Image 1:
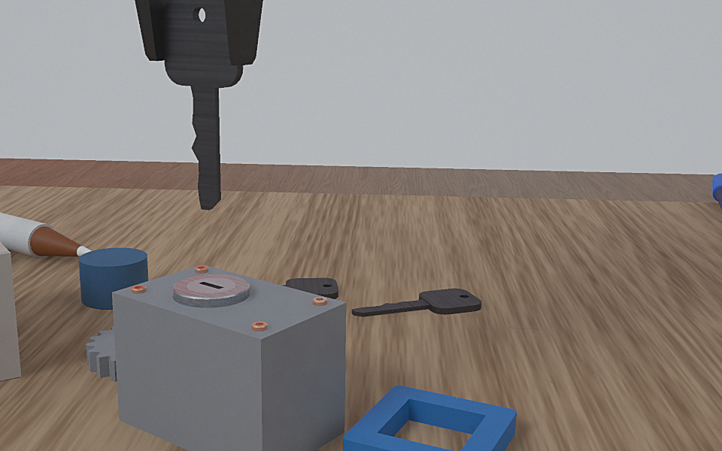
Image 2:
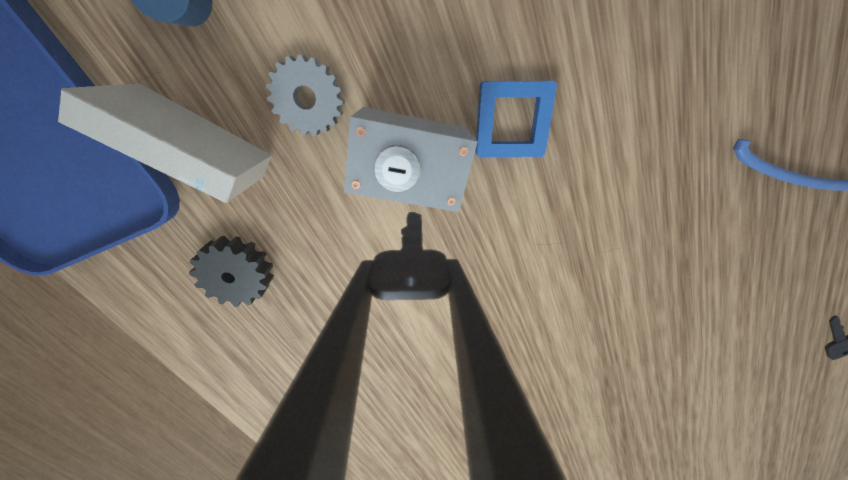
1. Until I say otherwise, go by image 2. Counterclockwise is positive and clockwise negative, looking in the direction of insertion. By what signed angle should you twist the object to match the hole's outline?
-11.1°
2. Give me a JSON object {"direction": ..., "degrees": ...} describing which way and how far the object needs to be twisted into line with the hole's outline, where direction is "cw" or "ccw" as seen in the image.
{"direction": "cw", "degrees": 11.1}
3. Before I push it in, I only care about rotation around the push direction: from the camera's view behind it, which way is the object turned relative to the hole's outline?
Counterclockwise
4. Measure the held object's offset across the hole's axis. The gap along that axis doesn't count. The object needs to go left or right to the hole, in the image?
Left
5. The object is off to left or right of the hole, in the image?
Right
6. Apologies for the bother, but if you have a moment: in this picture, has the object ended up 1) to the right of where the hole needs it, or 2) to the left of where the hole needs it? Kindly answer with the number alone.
1
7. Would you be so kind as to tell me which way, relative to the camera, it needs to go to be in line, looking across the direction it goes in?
Toward the camera
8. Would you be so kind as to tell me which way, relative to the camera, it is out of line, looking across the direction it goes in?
Away from the camera
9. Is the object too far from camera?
Yes
